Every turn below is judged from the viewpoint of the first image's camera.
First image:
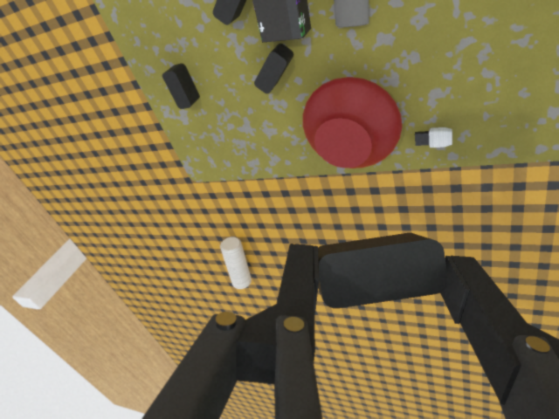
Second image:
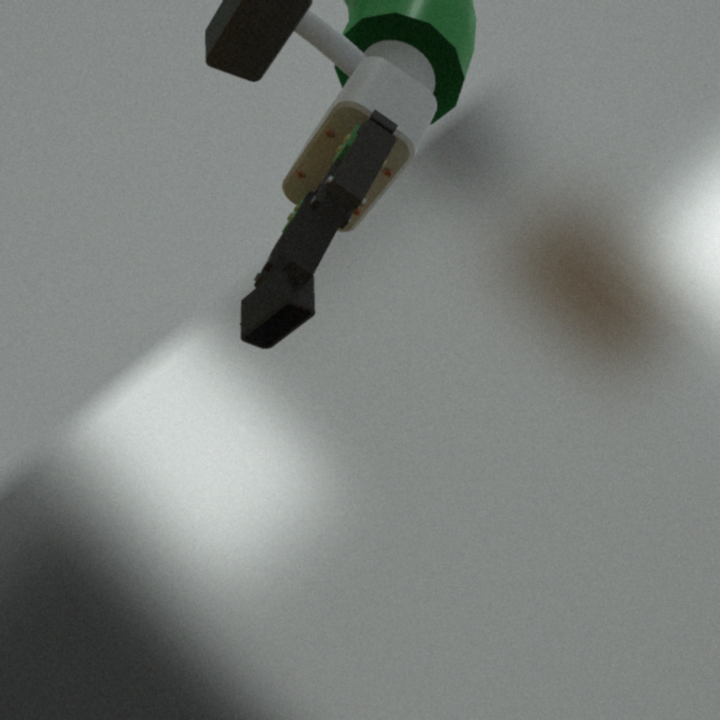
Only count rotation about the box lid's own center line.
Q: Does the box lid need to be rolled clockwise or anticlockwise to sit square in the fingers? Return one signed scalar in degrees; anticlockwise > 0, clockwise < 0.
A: -12

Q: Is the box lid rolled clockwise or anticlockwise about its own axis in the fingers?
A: anticlockwise
